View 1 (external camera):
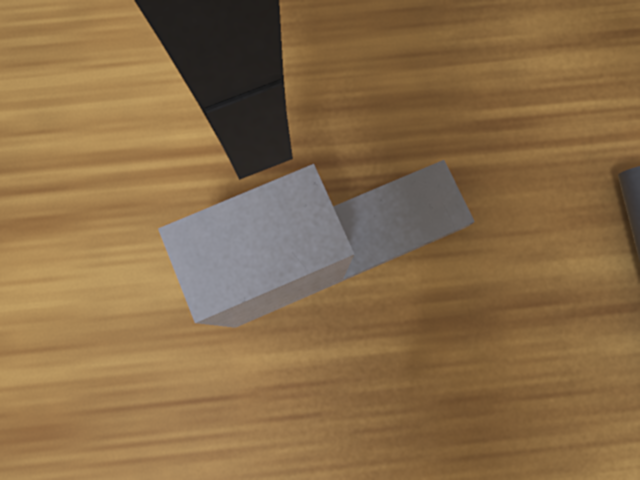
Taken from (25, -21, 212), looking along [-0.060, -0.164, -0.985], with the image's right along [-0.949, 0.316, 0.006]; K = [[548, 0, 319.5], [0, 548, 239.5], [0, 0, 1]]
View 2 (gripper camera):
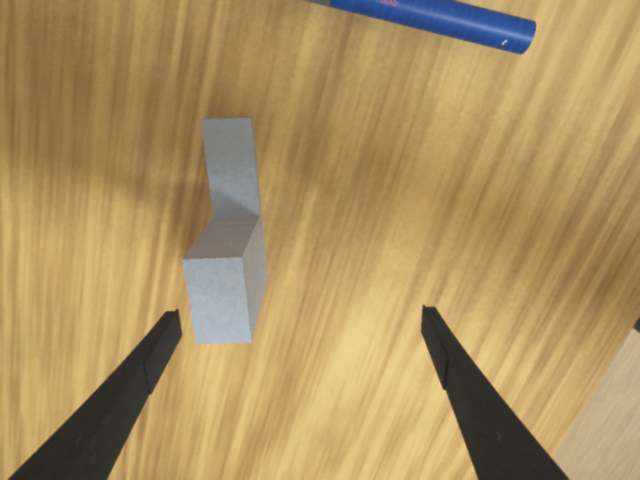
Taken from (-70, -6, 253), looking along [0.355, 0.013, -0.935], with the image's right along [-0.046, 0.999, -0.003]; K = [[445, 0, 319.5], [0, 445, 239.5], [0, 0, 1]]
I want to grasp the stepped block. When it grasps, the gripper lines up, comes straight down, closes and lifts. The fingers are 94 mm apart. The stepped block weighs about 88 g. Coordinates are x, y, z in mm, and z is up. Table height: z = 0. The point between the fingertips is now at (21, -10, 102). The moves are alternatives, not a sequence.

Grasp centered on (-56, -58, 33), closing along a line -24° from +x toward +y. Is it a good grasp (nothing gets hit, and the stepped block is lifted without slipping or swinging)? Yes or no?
No

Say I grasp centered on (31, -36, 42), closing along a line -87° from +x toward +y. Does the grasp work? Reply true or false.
true

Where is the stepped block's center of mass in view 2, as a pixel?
(232, 255)

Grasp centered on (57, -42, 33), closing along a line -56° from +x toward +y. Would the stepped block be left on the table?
Yes.

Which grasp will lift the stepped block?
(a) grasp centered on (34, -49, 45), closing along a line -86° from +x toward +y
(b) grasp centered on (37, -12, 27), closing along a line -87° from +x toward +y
(a)

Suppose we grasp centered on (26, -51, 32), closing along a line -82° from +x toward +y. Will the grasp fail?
No

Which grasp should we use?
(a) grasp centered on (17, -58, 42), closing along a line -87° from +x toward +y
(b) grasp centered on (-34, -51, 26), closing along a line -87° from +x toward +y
(a)

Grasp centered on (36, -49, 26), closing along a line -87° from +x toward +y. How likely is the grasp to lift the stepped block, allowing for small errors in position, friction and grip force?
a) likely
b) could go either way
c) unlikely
a

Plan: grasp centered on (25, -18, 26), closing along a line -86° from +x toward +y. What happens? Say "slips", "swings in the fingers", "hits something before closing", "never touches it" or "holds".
holds
